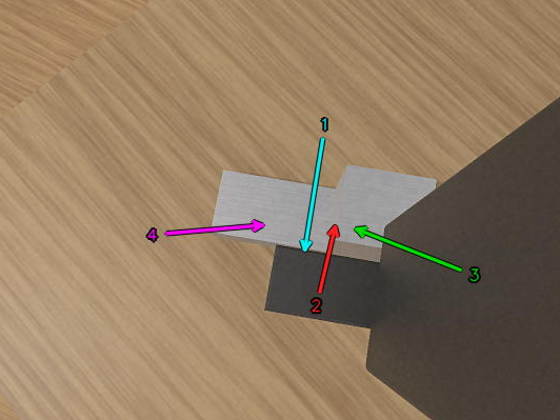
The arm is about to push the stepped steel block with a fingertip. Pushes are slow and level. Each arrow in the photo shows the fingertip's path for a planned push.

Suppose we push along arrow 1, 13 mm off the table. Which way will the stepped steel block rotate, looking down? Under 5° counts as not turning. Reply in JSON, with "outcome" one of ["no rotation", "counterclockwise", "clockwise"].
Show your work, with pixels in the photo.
The push goes from (322, 139) to (304, 249).
In the photo, it goes mostly down.
The center of mass is at (338, 219).
The push's line passes left of the center of mass.
Pushing down, left of the center of mass, turns it counterclockwise.
Answer: {"outcome": "counterclockwise"}
